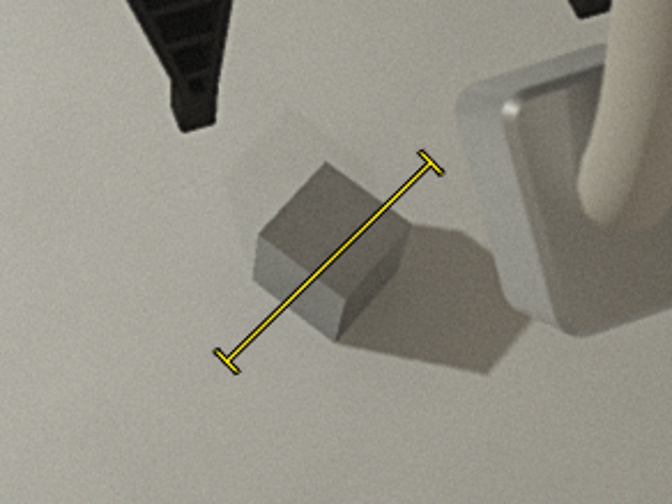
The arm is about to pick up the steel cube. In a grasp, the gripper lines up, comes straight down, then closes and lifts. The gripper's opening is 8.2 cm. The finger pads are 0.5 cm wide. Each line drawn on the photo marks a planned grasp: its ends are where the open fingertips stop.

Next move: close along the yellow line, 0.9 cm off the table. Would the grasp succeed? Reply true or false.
true
